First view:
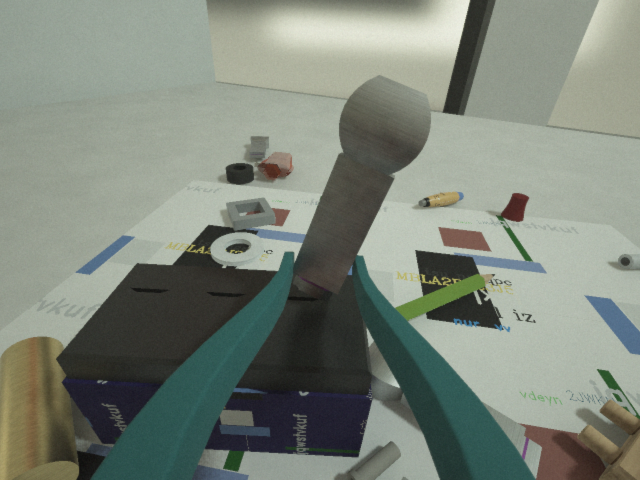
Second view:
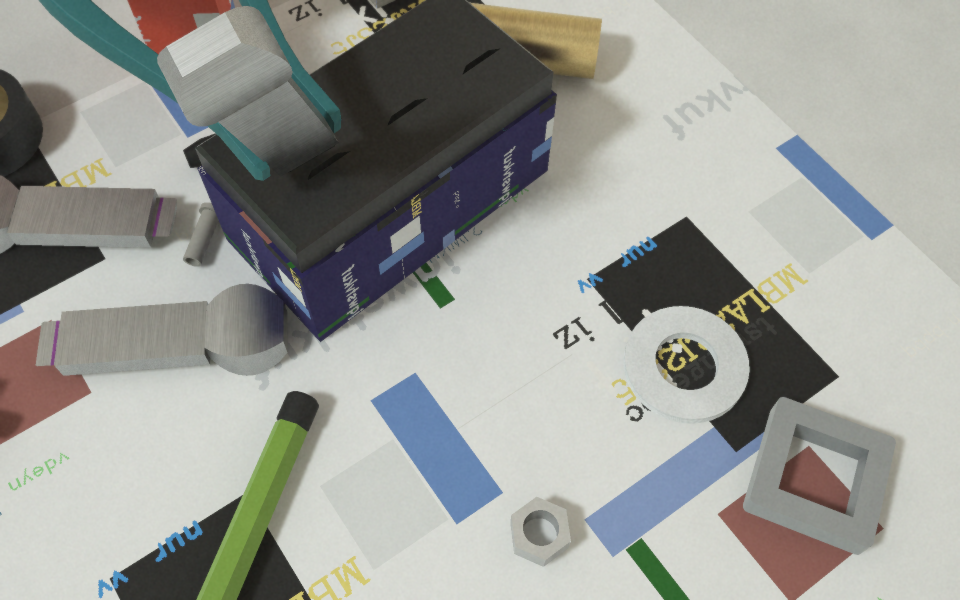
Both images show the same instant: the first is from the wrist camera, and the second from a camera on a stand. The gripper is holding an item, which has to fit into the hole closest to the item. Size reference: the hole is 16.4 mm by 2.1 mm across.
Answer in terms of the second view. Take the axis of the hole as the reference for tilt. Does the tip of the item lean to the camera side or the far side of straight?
It leans to the far side, by 17°.
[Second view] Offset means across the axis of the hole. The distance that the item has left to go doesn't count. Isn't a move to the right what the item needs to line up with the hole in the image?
Yes
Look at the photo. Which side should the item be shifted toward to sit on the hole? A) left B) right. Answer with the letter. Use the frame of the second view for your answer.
B
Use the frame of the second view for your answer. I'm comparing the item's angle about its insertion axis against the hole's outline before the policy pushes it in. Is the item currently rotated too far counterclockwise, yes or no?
No.
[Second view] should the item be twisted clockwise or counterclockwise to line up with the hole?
counterclockwise
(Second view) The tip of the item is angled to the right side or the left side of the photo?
It is angled to the right side.
